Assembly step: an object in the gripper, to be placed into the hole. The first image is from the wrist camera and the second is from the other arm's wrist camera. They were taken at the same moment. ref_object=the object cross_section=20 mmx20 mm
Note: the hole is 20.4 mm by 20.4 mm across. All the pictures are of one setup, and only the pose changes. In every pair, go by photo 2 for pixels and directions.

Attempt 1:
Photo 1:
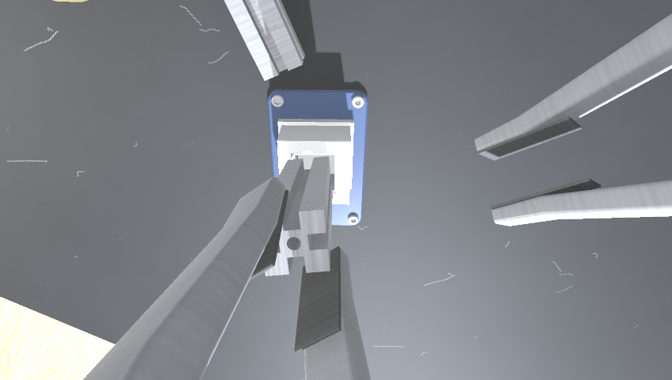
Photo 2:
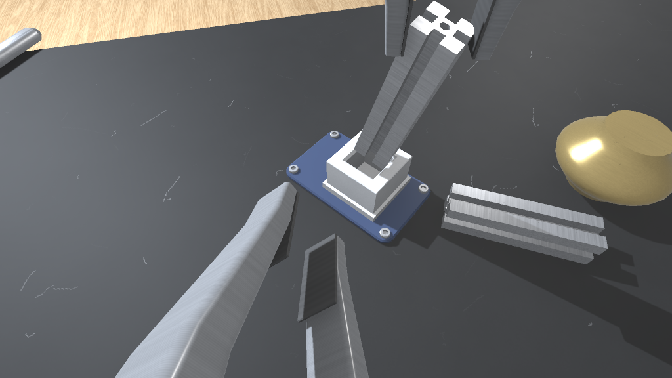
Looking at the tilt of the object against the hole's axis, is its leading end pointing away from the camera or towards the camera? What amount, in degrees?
Away, 7°

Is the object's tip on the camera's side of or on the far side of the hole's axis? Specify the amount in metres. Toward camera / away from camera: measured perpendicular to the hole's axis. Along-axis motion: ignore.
Camera's side, 0.0003 m

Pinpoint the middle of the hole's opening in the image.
(369, 158)

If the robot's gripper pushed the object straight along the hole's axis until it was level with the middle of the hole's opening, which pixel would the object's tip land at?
(375, 159)

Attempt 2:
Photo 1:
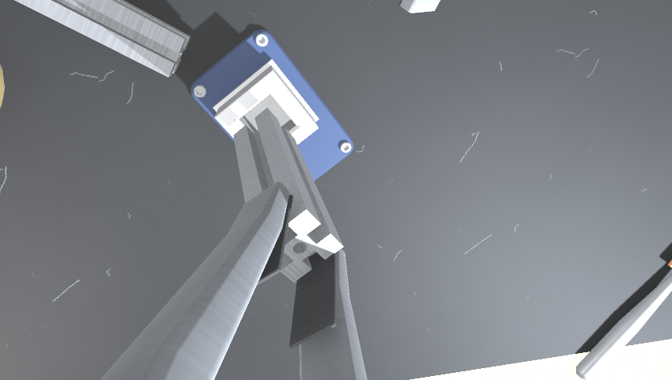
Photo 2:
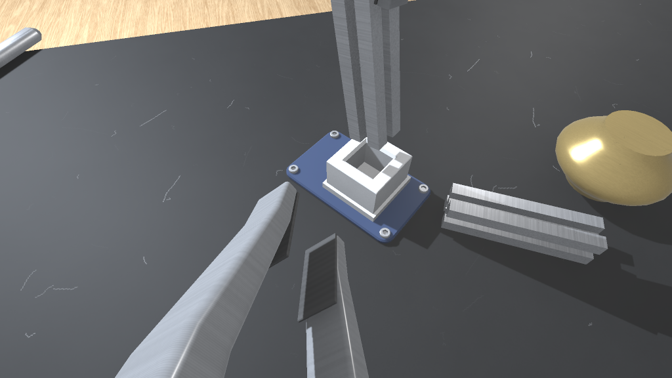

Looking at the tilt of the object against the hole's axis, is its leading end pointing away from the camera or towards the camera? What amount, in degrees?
Towards, 6°

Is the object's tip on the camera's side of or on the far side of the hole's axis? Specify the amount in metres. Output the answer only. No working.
Far side, 0.0024 m

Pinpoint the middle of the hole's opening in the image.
(369, 158)

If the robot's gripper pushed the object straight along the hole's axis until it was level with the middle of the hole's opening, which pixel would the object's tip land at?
(372, 155)

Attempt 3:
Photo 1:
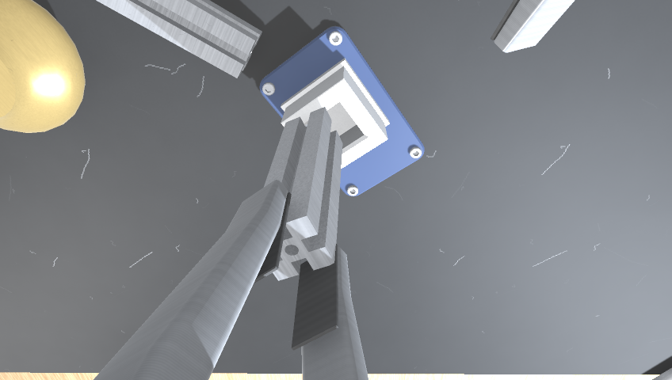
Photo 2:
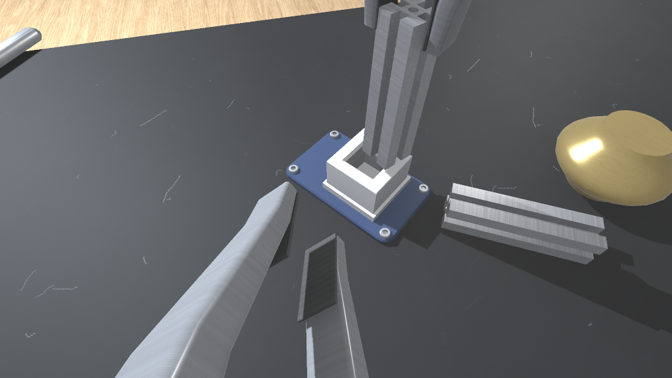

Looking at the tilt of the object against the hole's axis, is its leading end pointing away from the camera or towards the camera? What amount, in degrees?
Towards, 2°

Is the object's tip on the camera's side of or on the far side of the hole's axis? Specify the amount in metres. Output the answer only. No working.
Far side, 0.0029 m

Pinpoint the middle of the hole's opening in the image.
(369, 158)

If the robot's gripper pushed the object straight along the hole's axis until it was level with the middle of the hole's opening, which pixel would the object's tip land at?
(385, 156)

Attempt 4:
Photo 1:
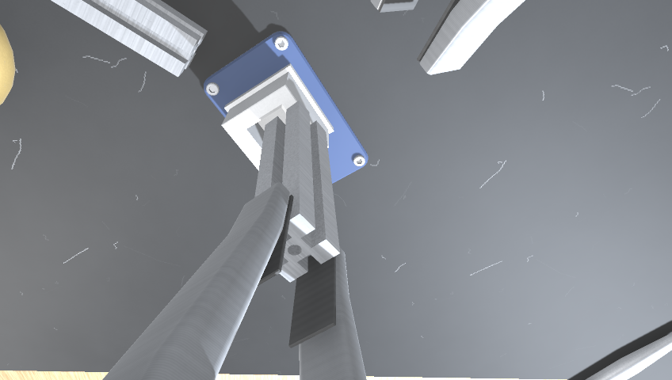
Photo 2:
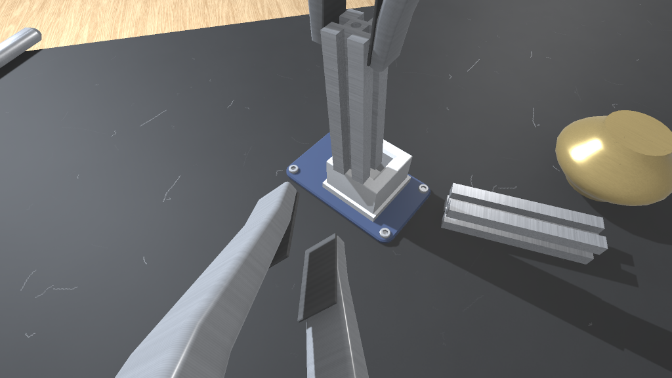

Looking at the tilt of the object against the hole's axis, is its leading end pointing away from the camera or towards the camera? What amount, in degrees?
Towards, 2°

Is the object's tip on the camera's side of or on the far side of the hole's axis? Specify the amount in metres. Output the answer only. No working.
Camera's side, 0.0091 m

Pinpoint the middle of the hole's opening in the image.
(369, 158)

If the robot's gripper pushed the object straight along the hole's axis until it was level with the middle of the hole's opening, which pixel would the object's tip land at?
(357, 169)

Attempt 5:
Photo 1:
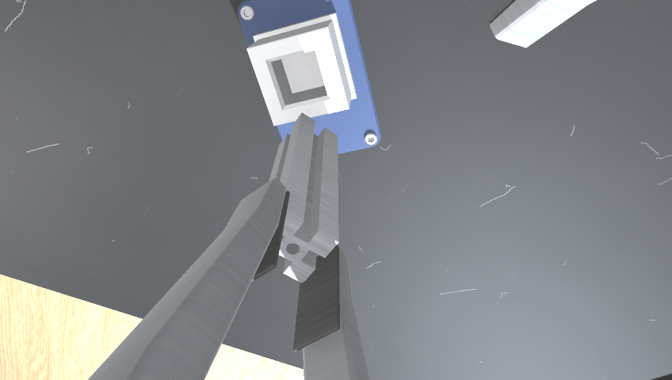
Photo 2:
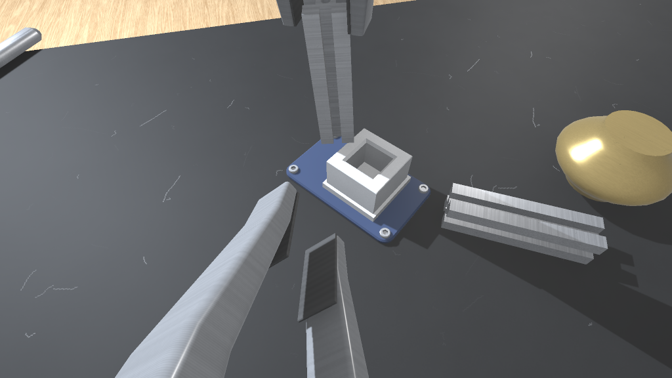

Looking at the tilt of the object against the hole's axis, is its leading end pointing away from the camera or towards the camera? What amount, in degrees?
Away, 3°

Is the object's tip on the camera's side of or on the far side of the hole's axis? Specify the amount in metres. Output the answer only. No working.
Far side, 0.0197 m

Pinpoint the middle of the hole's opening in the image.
(369, 158)

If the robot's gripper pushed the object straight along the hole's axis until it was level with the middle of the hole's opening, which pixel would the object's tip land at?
(337, 132)

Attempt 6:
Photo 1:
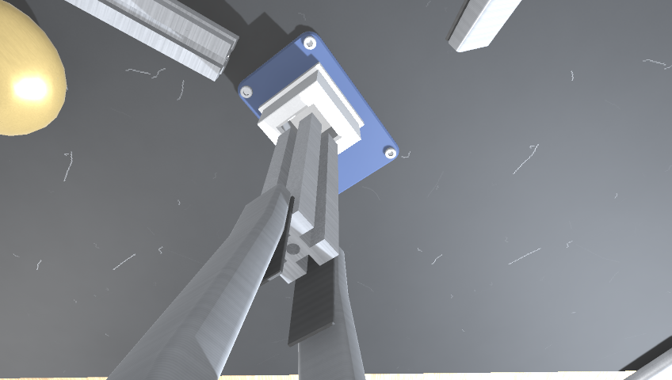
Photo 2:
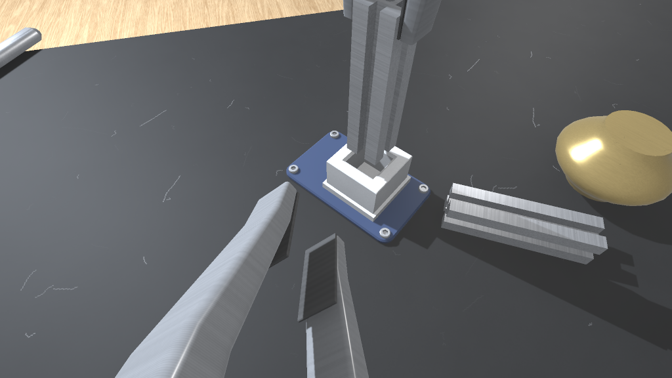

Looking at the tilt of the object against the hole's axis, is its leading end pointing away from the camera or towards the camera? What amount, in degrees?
0°

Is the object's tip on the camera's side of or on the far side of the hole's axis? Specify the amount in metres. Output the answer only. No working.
0.0000 m

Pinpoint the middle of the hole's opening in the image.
(369, 158)

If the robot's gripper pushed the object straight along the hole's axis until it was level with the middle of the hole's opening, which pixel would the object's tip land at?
(369, 158)
